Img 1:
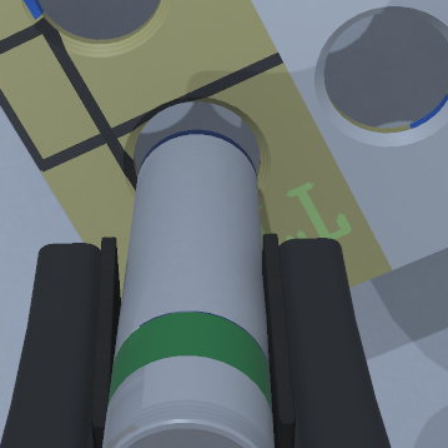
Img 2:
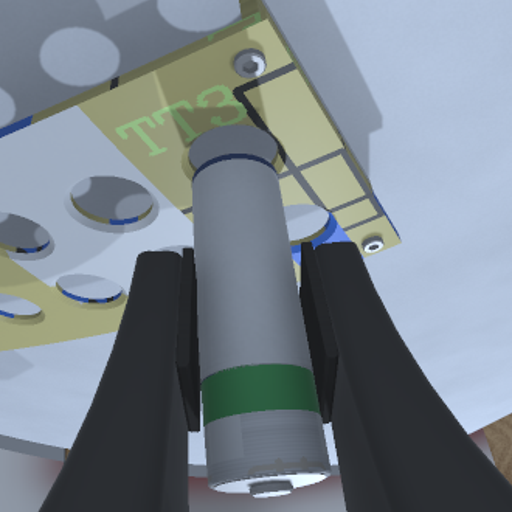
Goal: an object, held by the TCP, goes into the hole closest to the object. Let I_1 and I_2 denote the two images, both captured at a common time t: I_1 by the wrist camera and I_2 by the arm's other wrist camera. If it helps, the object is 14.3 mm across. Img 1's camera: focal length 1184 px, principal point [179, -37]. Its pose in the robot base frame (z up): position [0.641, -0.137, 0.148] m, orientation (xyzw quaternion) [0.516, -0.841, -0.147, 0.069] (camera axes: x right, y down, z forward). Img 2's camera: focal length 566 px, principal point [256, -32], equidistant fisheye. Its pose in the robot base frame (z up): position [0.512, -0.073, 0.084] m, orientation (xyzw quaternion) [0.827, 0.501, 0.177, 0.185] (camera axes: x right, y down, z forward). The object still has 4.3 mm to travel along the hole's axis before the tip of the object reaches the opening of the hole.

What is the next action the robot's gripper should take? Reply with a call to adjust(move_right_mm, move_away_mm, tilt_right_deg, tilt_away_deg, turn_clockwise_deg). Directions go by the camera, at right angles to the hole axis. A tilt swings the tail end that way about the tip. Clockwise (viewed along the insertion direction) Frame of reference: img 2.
adjust(0.2, 0.1, 0, 0, 0)
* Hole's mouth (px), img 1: [196, 164]
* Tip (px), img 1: [197, 182]
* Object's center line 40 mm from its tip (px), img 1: [189, 411]
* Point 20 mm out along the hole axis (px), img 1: [192, 254]
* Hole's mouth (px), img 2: [233, 161]
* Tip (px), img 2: [234, 180]
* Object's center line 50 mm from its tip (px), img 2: [270, 484]
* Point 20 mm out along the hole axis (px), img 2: [244, 259]
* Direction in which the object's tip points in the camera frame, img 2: [-0.10, -0.48, 0.87]
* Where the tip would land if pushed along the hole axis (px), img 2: [232, 161]
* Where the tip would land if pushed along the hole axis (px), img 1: [198, 165]

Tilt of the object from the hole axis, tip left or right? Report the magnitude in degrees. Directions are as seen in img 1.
Left, 0.2°

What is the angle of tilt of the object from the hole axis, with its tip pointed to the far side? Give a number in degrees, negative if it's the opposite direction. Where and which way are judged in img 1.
-0.1
